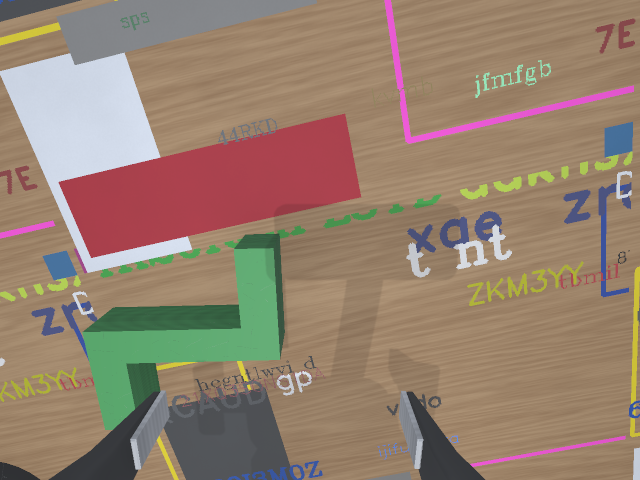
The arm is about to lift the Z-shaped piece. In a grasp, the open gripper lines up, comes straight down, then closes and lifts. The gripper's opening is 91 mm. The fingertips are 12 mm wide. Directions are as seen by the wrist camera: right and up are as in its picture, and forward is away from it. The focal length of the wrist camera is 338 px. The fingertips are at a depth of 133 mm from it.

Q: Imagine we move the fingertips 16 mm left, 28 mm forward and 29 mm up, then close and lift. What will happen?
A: The fingers miss it, and close on air.

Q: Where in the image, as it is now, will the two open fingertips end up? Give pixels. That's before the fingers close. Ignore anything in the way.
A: (161, 313) and (352, 314)

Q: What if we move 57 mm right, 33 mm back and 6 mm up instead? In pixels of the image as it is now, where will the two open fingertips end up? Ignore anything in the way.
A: (312, 437) and (617, 437)

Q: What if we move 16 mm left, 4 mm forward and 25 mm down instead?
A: (132, 460) and (357, 459)
